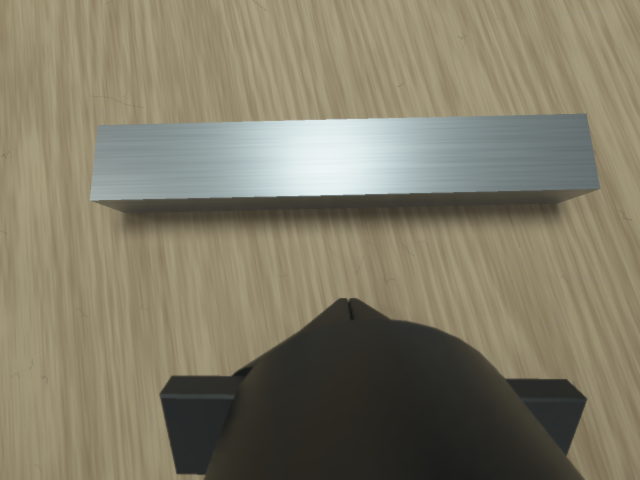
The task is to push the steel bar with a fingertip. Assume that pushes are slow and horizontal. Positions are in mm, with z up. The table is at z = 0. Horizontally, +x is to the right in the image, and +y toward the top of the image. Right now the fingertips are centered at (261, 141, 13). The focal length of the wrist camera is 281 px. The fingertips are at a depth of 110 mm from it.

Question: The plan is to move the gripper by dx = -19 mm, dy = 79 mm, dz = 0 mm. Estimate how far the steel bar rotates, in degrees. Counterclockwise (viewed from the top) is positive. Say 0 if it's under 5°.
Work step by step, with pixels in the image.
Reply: The push goes from (347, 307) to (300, 121).
In the image, it goes mostly up.
The center of mass is at (340, 166).
The push's line passes left of the center of mass.
Pushing up, left of the center of mass, turns it clockwise.
Answer: -21
